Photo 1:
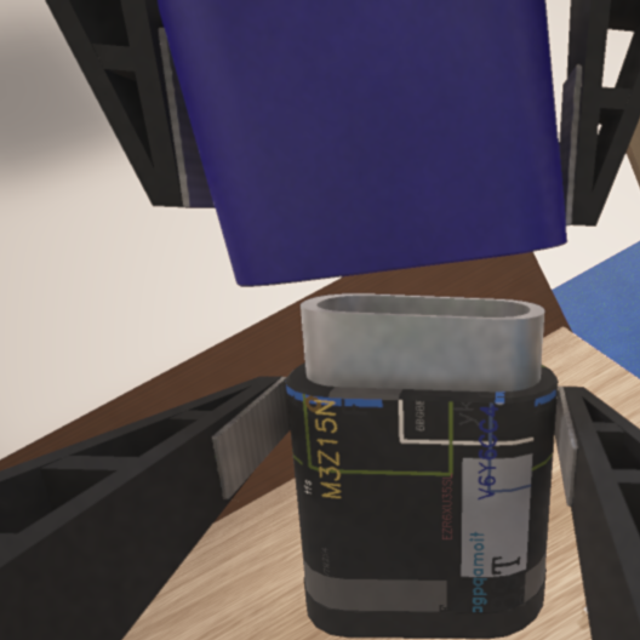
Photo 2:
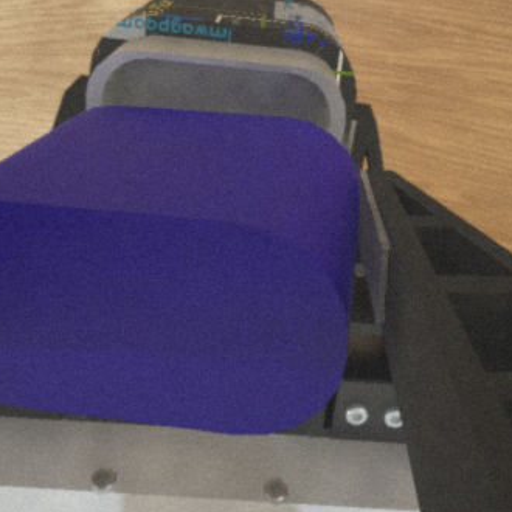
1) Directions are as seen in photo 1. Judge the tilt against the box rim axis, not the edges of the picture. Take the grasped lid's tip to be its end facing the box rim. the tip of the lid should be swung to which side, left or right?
left

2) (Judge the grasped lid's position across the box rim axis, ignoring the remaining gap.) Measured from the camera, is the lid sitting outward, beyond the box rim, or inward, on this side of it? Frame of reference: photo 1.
Inward

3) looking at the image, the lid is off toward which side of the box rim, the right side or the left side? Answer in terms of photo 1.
the left side

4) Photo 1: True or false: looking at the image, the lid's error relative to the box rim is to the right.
False

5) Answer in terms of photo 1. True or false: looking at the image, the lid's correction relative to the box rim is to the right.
True

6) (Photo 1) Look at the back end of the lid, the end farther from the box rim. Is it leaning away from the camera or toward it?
Away

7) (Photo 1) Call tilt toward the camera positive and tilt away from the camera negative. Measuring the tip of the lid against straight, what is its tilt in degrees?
+2°
